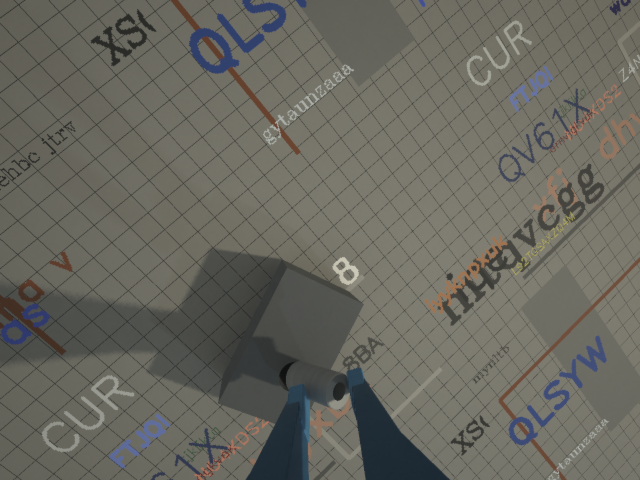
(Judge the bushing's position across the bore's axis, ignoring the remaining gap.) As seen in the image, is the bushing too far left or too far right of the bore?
Too far right
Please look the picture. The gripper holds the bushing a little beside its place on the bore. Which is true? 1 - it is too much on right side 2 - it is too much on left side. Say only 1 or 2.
1
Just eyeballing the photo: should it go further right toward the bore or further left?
It should go further left.
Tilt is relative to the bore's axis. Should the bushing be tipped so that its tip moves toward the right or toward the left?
Its tip should move toward the right.
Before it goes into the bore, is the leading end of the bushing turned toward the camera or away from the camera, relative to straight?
away
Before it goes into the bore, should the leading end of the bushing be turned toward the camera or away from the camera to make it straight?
toward
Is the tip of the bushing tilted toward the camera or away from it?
away
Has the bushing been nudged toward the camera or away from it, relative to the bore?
Toward it
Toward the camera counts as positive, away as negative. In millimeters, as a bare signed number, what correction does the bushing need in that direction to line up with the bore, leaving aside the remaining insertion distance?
-1.4
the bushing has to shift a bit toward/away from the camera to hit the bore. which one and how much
away, 1.4 mm
